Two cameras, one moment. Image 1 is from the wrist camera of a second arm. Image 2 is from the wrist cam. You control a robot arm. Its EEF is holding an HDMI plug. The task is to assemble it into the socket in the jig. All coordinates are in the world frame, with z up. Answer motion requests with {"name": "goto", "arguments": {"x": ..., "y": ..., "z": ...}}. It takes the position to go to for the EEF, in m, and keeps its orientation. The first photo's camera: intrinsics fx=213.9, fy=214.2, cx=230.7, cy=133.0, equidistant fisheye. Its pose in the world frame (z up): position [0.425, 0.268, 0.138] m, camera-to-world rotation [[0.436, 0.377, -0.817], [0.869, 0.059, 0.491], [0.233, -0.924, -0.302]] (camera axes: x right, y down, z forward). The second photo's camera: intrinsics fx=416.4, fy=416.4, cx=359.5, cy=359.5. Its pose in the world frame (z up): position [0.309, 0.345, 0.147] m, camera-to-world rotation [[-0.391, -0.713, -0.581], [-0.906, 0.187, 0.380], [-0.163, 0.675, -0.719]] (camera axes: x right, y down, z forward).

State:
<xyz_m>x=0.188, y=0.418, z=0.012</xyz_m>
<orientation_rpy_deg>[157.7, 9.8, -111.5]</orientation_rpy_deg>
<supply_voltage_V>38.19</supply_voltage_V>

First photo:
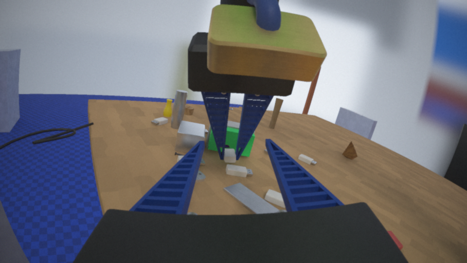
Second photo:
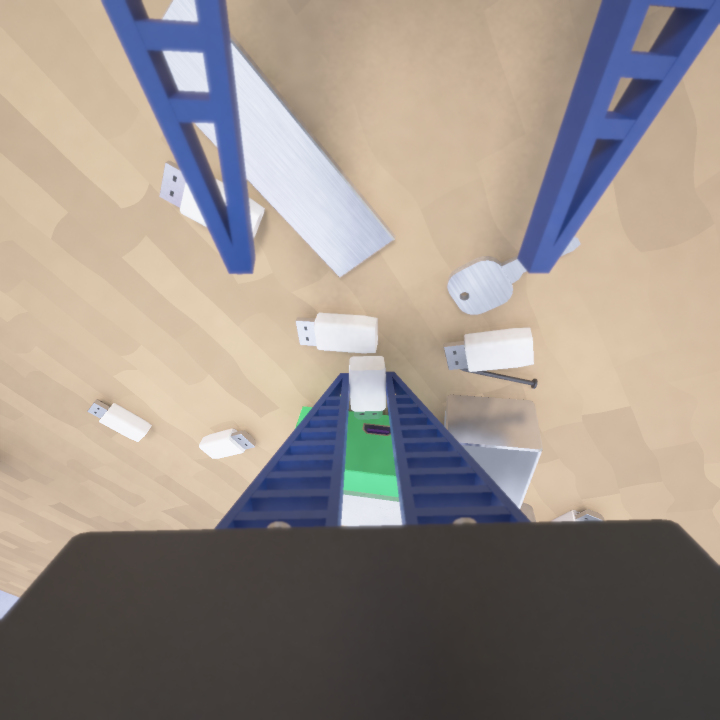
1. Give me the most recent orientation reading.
[157.7, 9.8, -111.5]
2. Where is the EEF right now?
x=0.188, y=0.418, z=0.012
